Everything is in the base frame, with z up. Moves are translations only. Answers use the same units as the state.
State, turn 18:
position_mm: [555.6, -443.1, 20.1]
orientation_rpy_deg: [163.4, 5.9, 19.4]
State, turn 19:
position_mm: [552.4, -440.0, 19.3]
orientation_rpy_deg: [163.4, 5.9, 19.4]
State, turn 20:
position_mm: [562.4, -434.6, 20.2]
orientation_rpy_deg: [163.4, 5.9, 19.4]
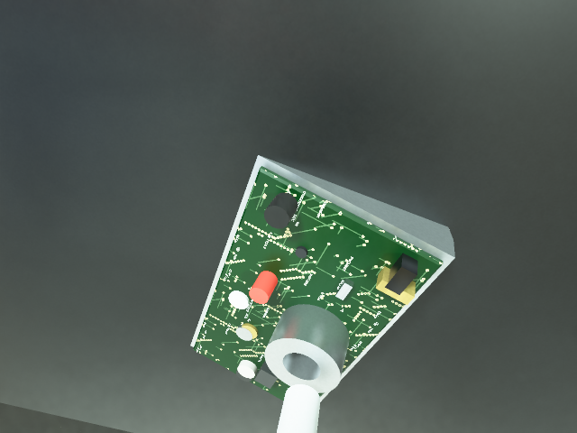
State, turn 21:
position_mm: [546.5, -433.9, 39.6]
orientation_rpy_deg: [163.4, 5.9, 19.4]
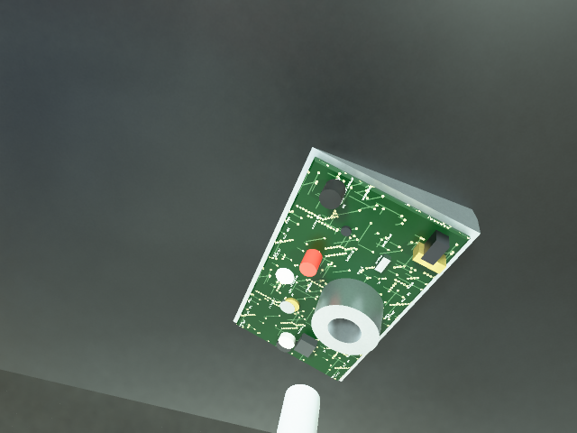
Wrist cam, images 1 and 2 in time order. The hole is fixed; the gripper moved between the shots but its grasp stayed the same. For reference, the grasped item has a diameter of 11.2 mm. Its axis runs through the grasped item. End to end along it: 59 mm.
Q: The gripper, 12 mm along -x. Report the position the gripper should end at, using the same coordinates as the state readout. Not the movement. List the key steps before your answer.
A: Now at [546.5, -433.9, 39.6]
Move by [-12.0, 0.0, 0.0]
x: 546.5 - 12.0 = 534.5
y: -433.9 + 0.0 = -433.9
z: 39.6 + 0.0 = 39.6
Final answer: [534.5, -433.9, 39.6]
